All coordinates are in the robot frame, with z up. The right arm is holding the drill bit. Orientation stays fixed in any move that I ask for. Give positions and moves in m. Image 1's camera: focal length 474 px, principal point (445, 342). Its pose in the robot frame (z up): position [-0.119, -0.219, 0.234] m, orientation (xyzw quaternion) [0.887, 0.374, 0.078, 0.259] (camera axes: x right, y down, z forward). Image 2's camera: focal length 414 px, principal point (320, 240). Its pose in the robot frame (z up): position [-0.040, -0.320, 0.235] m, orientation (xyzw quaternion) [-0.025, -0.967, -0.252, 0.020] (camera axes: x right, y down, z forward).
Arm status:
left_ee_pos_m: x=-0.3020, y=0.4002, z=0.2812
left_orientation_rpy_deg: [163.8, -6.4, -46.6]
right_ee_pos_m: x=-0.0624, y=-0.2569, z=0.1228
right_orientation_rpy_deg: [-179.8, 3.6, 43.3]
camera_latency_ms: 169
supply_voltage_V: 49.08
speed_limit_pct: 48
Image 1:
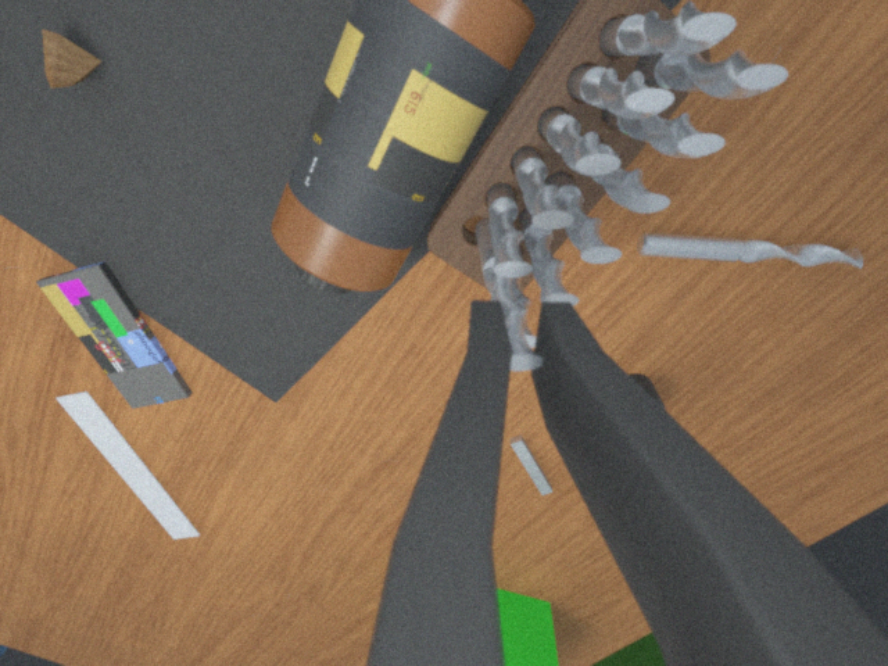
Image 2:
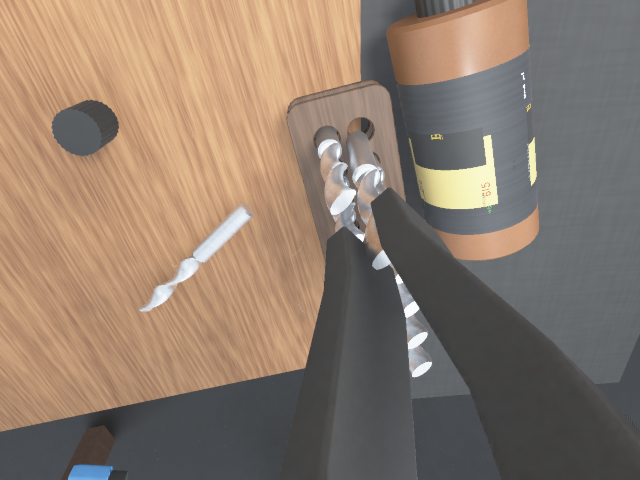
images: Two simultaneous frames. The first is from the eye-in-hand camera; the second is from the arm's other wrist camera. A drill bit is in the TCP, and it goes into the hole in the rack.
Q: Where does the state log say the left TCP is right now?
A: x=-0.3020, y=0.4002, z=0.2812
